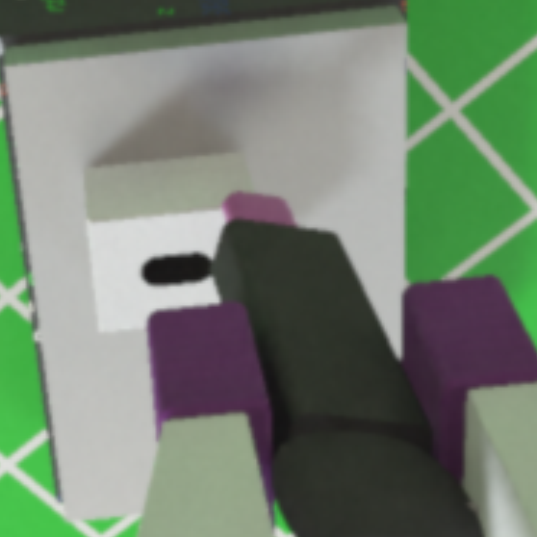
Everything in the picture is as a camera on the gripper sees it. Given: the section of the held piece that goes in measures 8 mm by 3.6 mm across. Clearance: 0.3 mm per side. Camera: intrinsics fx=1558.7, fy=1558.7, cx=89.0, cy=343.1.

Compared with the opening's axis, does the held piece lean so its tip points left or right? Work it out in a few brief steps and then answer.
Tip at (255, 207)
50 mm back along its center line: (366, 481)
If it were straight, that would be at (331, 473)
The difference has a component of 33.7 px right
At about 11.82 px/mm, that's 33.7 / 11.82 = 2.9 mm
Its back end leans asin(2.9 / 50) = 3° that way, so its tip points left
Answer: left

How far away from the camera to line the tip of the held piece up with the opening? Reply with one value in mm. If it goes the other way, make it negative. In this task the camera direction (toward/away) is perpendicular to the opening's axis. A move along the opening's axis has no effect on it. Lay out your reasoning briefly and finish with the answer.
Tip at (255, 207), opening at (176, 269)
Gap along the axis ≈ 1.0 mm
Pushed straight in, it lands at (254, 202)
Its miss has a component of 47.6 px toward the camera
Scale that way ≈ 7.68 px/mm
Offset = 47.6 / 7.68 = 6.2 mm
Answer: 6.2

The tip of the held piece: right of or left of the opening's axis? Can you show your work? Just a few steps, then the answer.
Tip at (255, 207), opening at (176, 269)
Gap along the axis ≈ 1.0 mm
Pushed straight in, it lands at (254, 202)
Its miss has a component of 90.1 px right
Scale that way ≈ 8.79 px/mm
Offset = 90.1 / 8.79 = 10.3 mm
Answer: right

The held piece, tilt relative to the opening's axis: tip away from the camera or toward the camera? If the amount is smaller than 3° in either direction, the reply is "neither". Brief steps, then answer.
If it were straight, the held piece would be seen about 28° from end-on
It's seen about 30° from end-on
Its back end leans 30 - 28 = 2° away from the camera, so its tip points toward the camera
Answer: neither

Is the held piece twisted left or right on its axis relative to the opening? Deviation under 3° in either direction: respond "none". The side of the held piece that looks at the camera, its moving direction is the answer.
right

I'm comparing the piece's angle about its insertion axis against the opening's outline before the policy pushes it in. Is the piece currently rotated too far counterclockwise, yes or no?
No.

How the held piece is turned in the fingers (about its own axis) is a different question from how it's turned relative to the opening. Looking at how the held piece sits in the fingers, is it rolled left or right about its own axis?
right

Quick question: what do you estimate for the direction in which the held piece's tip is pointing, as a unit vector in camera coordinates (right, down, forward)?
[-0.10, -0.54, 0.83]

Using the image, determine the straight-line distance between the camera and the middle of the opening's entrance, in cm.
18.1 cm

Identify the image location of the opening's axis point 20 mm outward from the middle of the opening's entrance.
(193, 362)

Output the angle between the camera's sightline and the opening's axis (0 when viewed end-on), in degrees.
30°

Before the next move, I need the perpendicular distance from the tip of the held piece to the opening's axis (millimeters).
12.0 mm
